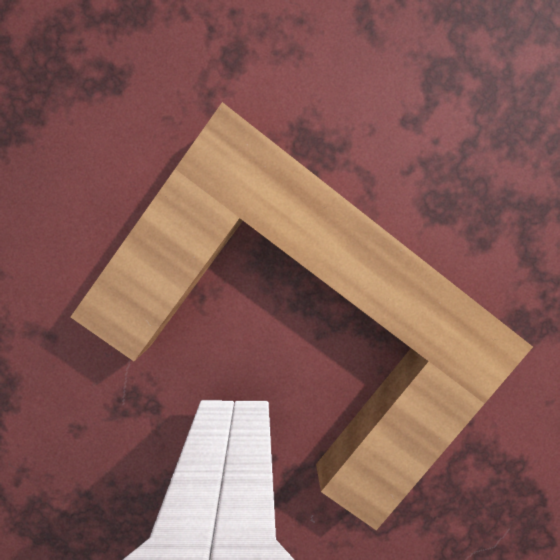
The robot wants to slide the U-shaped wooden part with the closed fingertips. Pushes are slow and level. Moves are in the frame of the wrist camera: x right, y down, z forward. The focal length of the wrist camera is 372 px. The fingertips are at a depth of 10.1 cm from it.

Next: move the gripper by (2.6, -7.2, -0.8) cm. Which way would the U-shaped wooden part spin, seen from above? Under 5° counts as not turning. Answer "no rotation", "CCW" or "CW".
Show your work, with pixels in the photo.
The push goes from (234, 425) to (336, 150).
In the photo, it goes mostly up.
The center of mass is at (319, 305).
The push's line passes left of the center of mass.
Pushing up, left of the center of mass, turns it clockwise.
Answer: CW

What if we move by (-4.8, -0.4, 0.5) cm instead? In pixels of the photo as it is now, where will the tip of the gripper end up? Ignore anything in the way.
(71, 405)

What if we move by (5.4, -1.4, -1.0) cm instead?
(449, 385)

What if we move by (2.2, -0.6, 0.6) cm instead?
(314, 395)
